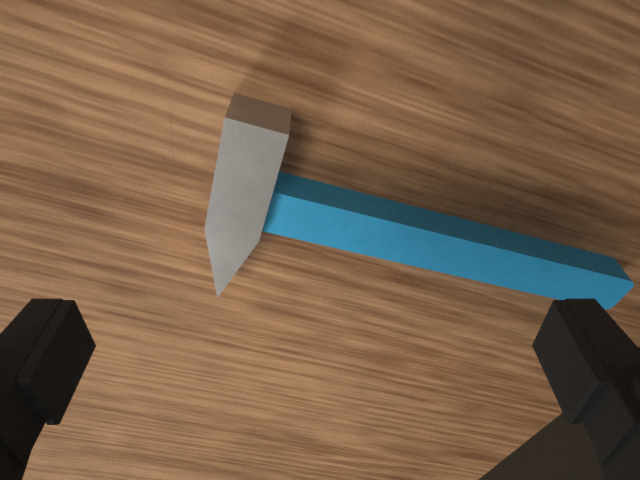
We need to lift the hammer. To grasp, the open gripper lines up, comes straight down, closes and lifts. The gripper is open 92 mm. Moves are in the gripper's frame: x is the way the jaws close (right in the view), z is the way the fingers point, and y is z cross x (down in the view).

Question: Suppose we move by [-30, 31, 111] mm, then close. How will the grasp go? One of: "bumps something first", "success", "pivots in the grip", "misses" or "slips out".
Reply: success
